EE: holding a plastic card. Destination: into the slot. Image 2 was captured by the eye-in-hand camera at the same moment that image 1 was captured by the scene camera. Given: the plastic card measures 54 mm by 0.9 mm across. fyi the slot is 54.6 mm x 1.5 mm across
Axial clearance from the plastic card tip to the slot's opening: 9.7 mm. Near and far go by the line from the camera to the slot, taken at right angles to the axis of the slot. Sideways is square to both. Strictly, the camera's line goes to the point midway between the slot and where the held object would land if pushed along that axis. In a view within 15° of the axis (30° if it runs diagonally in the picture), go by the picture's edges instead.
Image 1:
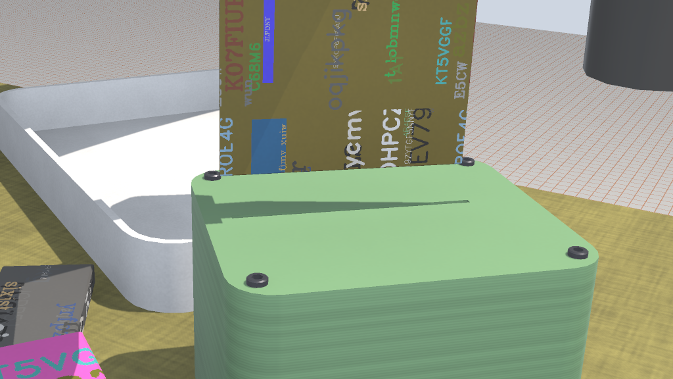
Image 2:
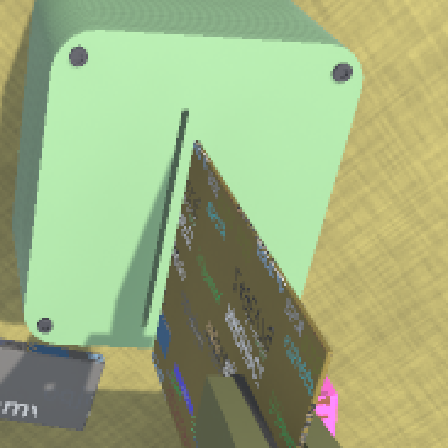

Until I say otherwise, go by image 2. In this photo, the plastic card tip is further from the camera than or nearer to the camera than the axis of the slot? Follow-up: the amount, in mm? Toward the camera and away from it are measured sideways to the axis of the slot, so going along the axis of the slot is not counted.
Further, 3.0 mm

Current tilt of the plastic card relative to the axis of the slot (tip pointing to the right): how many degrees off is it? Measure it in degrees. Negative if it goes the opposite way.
-1

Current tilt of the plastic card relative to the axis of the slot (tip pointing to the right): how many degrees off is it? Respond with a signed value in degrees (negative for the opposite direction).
-1
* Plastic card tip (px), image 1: (344, 169)
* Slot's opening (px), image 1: (354, 208)
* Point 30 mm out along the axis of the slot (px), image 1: (360, 75)
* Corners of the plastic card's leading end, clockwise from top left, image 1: (226, 174), (454, 162), (456, 164), (226, 176)
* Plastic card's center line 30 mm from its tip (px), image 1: (351, 30)
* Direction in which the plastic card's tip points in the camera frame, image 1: [-0.04, 0.93, 0.36]
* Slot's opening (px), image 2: (163, 226)
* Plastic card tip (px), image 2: (173, 256)
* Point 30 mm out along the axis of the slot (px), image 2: (189, 286)
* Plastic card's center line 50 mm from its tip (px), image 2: (227, 375)
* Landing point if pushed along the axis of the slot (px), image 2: (165, 237)
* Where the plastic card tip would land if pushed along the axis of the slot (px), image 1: (342, 211)

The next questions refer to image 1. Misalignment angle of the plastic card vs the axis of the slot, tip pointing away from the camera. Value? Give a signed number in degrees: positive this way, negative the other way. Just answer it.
1

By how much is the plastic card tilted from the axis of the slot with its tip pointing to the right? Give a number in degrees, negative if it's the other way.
0
